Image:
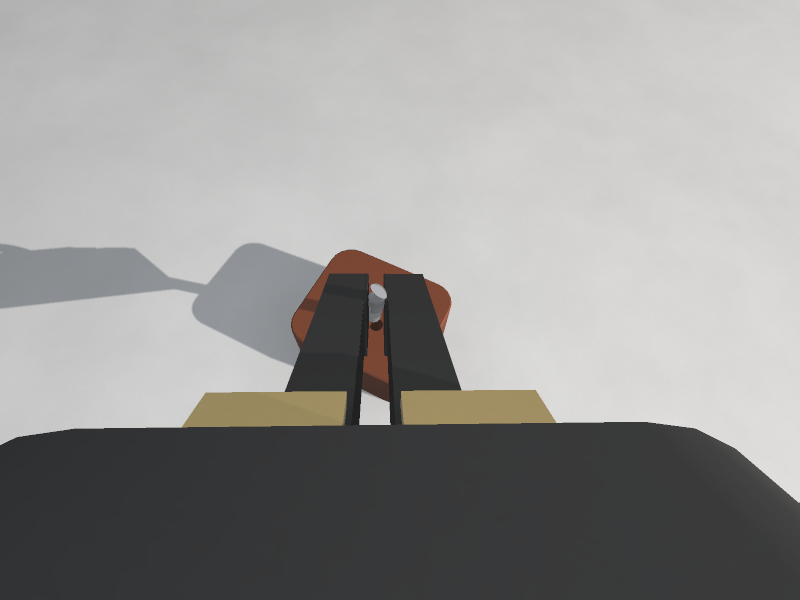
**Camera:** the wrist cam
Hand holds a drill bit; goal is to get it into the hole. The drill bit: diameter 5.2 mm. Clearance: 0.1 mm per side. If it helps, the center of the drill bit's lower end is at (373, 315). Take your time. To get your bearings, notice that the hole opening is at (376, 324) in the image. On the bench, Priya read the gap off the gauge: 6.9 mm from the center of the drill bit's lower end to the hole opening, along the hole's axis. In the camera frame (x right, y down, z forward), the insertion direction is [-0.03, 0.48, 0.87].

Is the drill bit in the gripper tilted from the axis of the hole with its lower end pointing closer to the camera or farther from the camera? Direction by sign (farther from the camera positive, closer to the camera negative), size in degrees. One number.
20.7
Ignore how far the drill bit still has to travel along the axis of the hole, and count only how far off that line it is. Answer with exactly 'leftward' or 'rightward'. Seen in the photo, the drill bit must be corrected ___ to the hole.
rightward
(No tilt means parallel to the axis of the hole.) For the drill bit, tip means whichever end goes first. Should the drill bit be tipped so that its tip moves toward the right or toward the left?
Its tip should move toward the right.
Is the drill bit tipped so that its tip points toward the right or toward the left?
Its tip points toward the left.
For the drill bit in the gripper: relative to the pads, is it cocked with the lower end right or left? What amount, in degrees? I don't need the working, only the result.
left, 1.8°
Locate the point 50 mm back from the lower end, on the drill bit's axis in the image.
(377, 296)
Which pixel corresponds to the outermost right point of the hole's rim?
(382, 324)
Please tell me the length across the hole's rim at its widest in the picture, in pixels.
14 px
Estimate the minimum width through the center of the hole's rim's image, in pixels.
12 px
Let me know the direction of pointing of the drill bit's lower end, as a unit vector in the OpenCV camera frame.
[-0.08, 0.14, 0.99]
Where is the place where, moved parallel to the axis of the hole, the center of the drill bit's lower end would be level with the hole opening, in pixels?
(374, 323)
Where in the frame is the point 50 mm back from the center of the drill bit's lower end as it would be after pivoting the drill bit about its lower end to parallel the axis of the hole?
(369, 238)
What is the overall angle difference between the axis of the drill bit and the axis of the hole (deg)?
20.8°
